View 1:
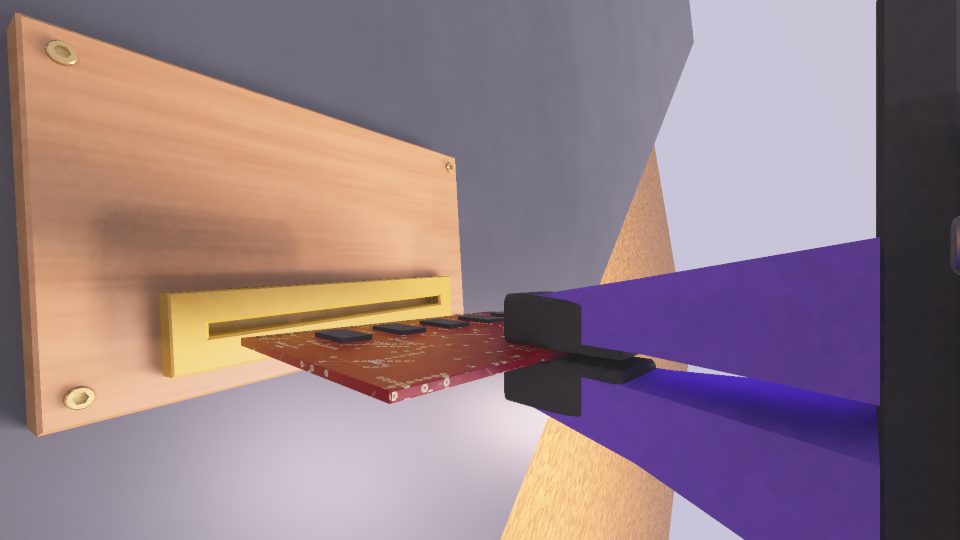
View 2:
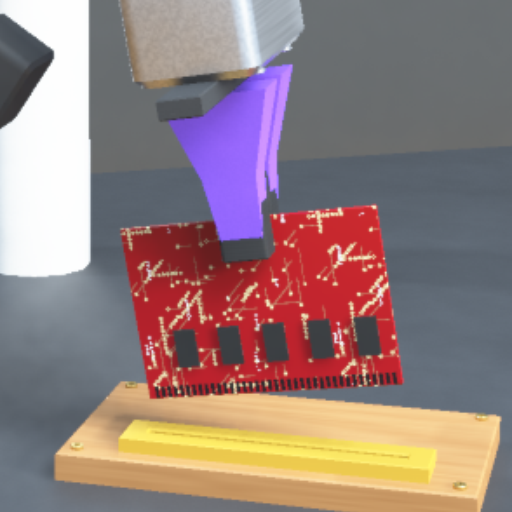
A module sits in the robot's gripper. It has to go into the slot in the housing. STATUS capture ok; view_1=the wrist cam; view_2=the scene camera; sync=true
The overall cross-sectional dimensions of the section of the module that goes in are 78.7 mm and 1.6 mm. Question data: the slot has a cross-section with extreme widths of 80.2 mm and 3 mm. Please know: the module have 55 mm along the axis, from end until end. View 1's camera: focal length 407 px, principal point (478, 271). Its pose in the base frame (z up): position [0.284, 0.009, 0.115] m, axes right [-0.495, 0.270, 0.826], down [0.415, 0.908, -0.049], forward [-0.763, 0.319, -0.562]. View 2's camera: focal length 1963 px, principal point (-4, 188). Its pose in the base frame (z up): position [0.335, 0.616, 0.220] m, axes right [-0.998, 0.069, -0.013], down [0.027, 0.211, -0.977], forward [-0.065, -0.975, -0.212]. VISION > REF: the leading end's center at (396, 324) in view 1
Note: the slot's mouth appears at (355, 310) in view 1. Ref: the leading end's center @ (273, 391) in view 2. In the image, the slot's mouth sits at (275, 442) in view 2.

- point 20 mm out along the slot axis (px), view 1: (402, 311)
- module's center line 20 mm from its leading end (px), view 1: (444, 331)
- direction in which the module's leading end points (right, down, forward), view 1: [-0.72, 0.00, 0.69]
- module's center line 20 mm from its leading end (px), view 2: (263, 328)
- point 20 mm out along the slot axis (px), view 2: (276, 380)
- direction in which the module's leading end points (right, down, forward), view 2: [0.18, 0.96, 0.20]
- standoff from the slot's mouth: 0.0177 m
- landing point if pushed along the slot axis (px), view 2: (272, 446)
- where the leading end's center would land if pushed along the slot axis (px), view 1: (355, 322)

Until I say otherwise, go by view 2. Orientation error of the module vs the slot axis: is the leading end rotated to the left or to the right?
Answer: right

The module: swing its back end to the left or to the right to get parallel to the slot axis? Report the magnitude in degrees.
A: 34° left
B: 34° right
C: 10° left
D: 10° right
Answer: D

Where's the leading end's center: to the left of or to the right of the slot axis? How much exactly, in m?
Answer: left, 0.0008 m

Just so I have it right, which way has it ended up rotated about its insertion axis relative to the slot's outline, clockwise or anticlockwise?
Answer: Clockwise

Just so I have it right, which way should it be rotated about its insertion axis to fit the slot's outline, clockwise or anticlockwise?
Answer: Anticlockwise

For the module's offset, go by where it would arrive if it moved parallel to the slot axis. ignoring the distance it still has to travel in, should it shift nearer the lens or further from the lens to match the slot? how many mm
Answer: further from the lens, 3.5 mm

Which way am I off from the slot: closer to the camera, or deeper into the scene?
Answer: Closer to the camera.
